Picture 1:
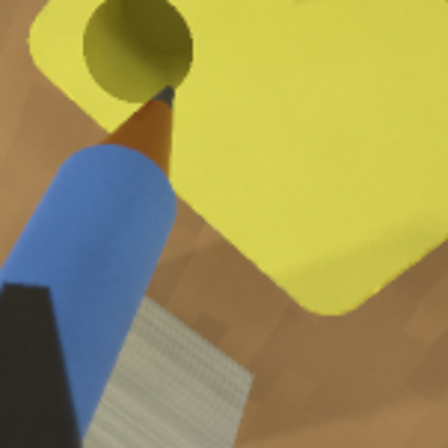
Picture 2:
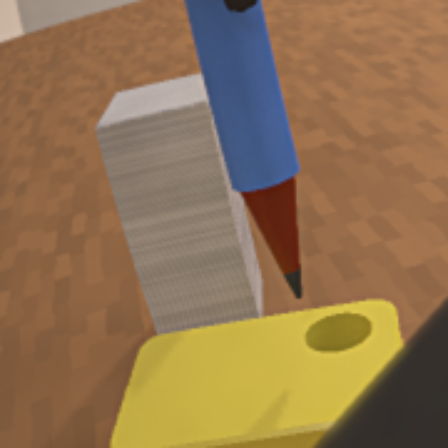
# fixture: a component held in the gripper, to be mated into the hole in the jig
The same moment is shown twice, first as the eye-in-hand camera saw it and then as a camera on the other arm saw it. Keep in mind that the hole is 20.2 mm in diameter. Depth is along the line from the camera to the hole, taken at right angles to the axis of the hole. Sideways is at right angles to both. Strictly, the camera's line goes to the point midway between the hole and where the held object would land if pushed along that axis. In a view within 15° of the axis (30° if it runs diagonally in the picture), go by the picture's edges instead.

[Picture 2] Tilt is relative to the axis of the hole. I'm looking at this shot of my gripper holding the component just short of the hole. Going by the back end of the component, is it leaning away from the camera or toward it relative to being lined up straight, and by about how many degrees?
Away from the camera, 6°
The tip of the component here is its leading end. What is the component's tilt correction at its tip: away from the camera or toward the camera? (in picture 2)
The tip needs 6° away from the camera.
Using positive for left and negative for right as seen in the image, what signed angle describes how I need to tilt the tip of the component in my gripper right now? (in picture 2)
3°
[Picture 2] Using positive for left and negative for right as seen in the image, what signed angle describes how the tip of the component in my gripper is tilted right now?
-3°
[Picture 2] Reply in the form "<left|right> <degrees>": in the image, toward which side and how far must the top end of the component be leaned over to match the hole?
right 3
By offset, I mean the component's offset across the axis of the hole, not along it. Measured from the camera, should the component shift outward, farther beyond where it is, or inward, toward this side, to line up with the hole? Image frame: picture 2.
Outward
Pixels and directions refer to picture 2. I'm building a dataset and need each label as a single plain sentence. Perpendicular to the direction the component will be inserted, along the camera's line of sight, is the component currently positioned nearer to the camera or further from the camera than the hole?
It is positioned nearer to the camera.
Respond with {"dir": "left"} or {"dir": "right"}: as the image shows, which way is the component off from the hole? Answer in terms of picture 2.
{"dir": "left"}
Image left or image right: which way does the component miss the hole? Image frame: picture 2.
Image left
